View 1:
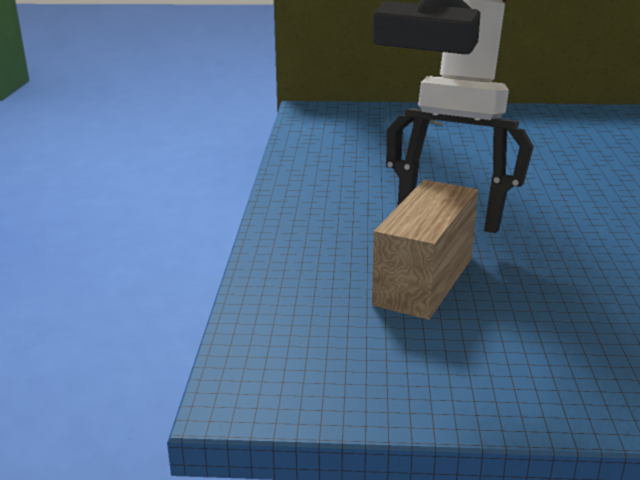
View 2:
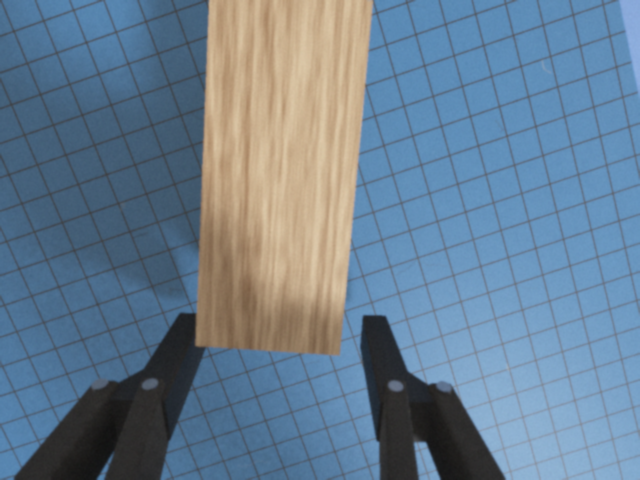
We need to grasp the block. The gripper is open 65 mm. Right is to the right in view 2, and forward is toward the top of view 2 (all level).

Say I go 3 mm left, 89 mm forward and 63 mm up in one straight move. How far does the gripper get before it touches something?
All the way
